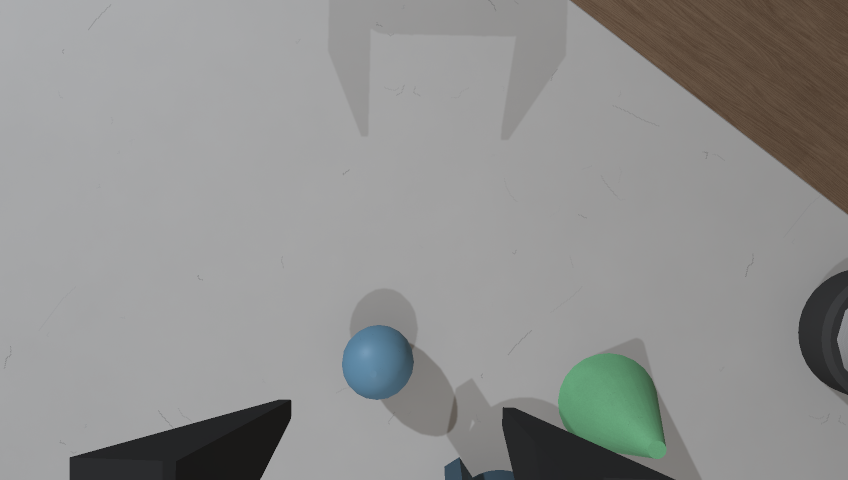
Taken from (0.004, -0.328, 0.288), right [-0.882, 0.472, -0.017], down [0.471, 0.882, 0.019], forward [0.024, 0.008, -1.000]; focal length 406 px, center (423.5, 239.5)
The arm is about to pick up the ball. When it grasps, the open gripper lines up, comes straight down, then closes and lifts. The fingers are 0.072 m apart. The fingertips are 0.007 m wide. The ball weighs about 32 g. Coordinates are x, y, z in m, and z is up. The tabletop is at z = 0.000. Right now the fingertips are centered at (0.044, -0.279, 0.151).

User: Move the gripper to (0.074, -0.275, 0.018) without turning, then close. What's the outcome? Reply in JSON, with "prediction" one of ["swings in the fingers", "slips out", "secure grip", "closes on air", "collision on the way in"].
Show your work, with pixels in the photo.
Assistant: Open fingertips: (322, 349) and (429, 352)
Their height above the table: 0.018 m
Way in: clear.
The fingers overlap it by 0.029 m from their tips.
Width at the pads: 0.046 m
Once gripped, the pads press on it head-on.
Weight: about 32 g
Center of mass: (378, 361), 0.005 m horizontally from the middle of where it's gripped
The pads can hold that.
Answer: {"prediction": "secure grip"}

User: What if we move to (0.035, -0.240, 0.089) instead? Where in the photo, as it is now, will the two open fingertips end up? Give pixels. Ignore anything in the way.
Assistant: (387, 415) and (533, 420)

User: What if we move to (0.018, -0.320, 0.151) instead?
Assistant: (301, 268) and (513, 274)

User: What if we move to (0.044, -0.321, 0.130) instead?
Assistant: (260, 293) and (443, 299)
